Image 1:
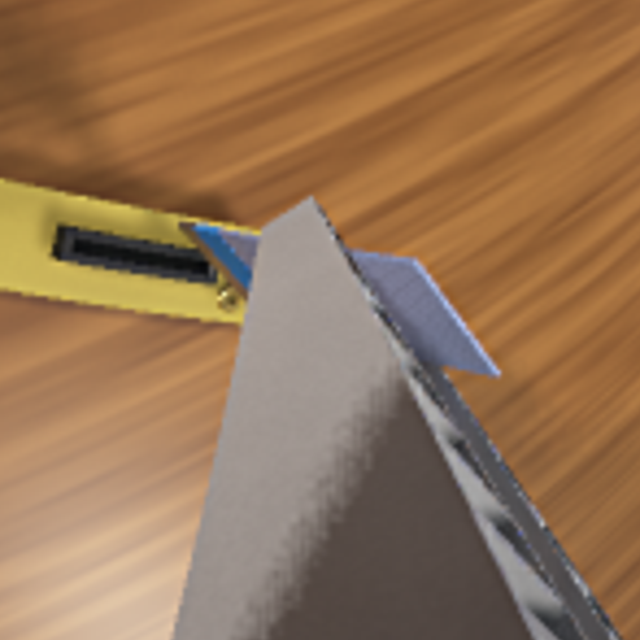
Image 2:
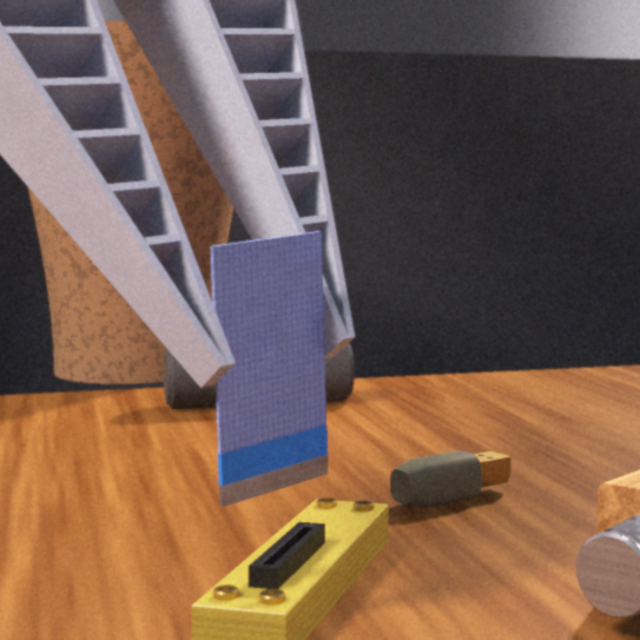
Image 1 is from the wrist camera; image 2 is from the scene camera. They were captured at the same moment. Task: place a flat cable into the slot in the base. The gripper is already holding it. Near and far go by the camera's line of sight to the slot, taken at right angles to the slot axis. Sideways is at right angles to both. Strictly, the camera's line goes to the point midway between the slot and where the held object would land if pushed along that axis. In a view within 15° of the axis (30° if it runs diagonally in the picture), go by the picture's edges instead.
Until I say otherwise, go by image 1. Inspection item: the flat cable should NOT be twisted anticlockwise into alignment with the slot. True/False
False
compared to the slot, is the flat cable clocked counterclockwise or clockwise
clockwise
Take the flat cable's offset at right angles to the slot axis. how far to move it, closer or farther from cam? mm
closer, 7.9 mm
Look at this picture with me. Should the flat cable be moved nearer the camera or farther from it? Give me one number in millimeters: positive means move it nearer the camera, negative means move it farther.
+7.9 mm
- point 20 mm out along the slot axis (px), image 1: (207, 274)
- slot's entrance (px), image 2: (288, 543)
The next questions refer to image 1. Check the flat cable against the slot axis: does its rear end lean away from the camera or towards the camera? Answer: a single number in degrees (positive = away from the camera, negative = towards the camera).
+5
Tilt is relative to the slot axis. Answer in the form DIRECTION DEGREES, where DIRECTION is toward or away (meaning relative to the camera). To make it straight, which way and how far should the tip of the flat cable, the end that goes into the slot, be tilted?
away 5
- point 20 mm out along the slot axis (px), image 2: (288, 442)
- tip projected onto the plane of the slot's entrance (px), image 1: (184, 263)
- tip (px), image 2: (275, 489)
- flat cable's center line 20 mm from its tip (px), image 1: (308, 292)
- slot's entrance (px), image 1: (144, 258)
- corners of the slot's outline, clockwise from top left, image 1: (75, 239), (211, 262), (209, 274), (72, 251)
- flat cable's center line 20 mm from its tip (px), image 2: (272, 386)
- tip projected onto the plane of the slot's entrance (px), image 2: (276, 555)
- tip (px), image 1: (224, 274)
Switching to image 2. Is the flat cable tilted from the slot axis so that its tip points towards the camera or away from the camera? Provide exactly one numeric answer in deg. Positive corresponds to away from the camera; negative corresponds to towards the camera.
+5
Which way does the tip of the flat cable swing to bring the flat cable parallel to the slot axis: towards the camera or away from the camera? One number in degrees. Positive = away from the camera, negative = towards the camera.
-5
